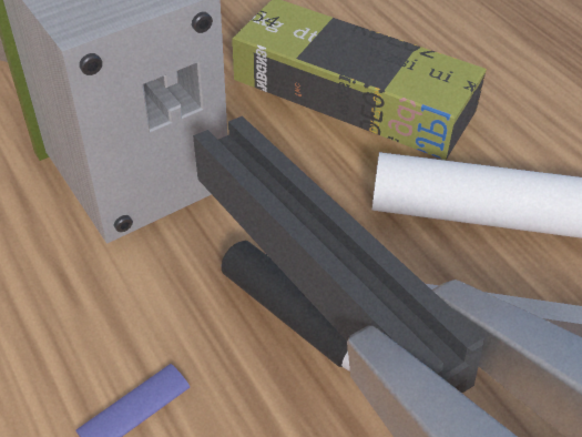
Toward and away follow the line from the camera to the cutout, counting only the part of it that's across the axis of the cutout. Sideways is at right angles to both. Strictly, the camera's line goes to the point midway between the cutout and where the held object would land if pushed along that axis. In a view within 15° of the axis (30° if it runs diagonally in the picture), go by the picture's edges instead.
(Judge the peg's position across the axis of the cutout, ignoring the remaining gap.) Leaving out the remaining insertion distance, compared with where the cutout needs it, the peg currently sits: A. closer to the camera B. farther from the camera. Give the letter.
B
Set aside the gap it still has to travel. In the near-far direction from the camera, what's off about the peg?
It's too far from the camera.
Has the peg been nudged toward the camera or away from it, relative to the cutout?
Away from it
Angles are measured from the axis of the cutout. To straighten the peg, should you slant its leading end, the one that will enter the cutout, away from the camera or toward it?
toward
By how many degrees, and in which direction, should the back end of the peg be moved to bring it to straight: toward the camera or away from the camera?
5°, away from the camera
